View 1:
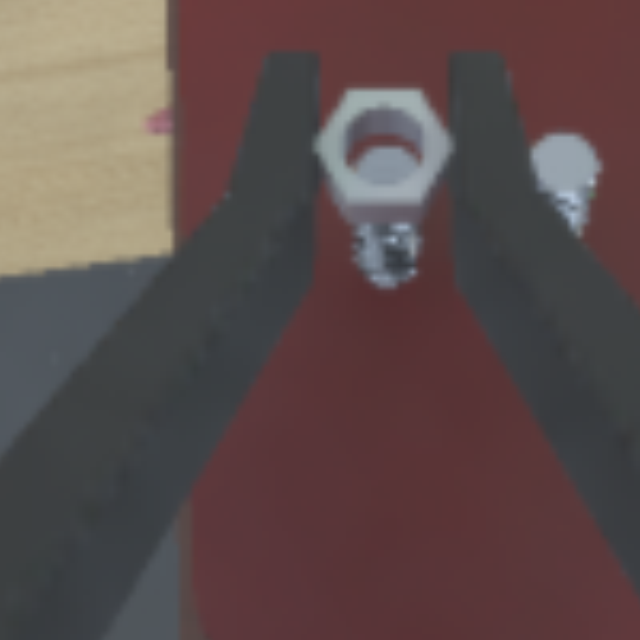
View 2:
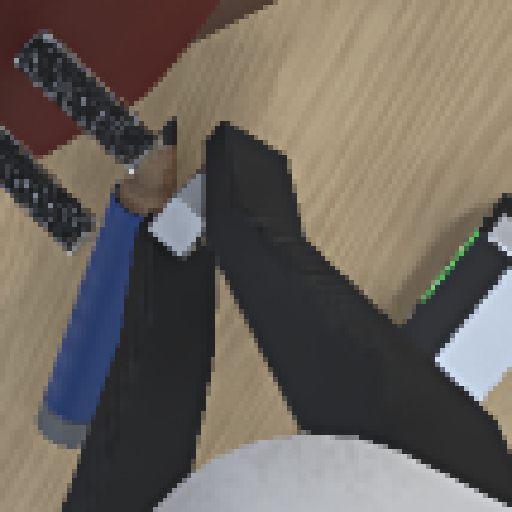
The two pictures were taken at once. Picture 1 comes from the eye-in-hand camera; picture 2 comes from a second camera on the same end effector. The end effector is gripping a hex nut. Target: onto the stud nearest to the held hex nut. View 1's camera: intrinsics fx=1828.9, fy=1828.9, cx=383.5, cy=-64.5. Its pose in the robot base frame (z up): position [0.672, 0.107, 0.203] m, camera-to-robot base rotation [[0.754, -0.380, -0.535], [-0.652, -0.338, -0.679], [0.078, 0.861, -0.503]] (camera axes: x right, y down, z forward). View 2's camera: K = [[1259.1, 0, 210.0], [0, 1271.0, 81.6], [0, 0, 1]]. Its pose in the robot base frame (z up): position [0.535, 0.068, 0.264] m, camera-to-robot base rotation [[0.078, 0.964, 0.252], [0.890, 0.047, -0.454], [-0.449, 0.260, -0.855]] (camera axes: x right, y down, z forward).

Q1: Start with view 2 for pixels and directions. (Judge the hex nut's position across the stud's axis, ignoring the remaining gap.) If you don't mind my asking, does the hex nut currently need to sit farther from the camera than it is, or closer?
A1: farther

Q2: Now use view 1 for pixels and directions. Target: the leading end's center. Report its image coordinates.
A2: (383,170)

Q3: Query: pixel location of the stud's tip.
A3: (388,175)

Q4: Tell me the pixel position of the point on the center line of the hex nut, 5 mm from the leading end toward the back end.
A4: (384,146)

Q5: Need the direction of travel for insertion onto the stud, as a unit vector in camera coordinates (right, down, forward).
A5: [0.00, 0.50, 0.86]

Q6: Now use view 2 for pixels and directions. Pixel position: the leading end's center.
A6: (178,197)

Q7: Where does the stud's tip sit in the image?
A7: (147,158)

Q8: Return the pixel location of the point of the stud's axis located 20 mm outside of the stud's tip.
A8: (271,276)

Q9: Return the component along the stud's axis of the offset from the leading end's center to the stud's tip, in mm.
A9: 6

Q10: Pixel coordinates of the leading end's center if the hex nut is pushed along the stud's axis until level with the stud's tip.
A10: (140,160)

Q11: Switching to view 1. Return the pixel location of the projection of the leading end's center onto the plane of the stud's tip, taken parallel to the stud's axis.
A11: (383,199)
